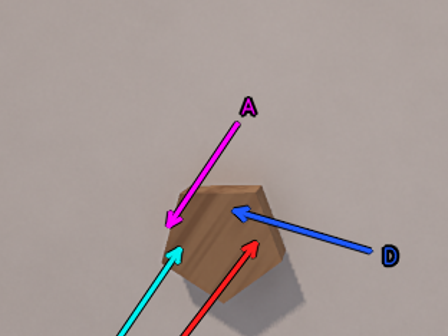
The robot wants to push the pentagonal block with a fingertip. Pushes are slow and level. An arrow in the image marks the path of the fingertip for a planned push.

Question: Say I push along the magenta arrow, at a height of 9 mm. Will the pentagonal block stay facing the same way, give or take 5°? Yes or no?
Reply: No
